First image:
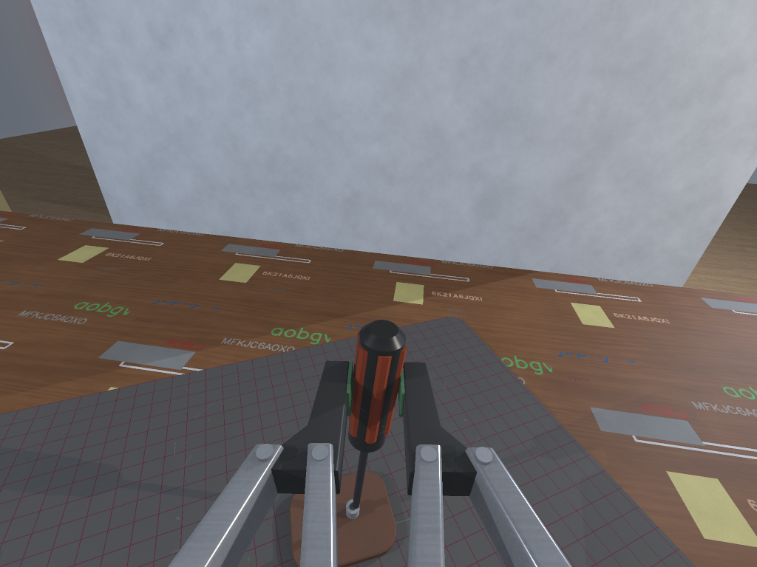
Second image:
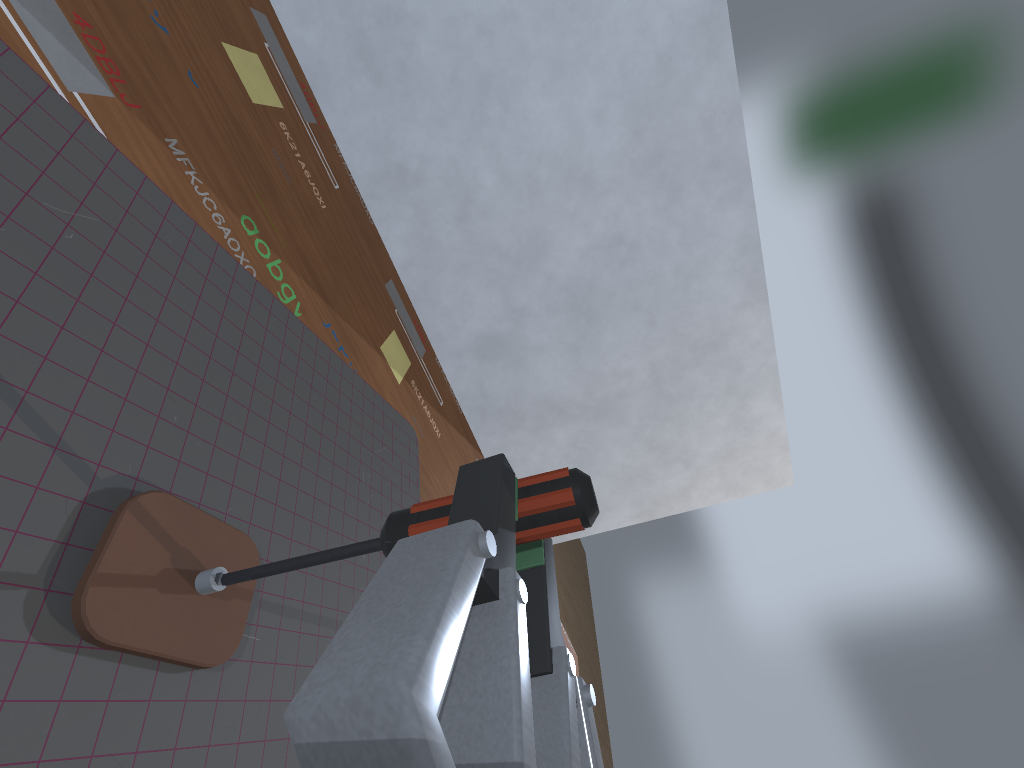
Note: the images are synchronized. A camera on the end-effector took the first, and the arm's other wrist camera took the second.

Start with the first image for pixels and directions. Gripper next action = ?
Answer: Tilt the held screwdriver's back end 4° to the left, pivoting on its leading end. Turn it 16° anticlockwise, as seen from its back end. Move the held screwdriver 1.4 mm to the left. Then guide it straight in.
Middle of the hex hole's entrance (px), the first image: (352,506)
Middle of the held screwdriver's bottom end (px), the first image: (355,505)
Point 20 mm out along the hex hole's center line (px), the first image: (353,484)
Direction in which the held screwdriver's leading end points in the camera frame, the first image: [-0.12, 0.85, 0.52]
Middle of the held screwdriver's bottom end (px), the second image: (224,580)
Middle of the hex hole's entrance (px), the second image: (219,578)
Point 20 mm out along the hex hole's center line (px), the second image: (277,563)
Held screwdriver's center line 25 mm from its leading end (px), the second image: (300,562)
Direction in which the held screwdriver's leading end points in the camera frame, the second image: [-0.96, 0.26, 0.14]
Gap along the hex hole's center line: 0.2 mm
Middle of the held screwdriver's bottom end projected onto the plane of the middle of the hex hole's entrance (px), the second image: (223,580)
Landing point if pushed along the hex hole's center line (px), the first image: (355,505)
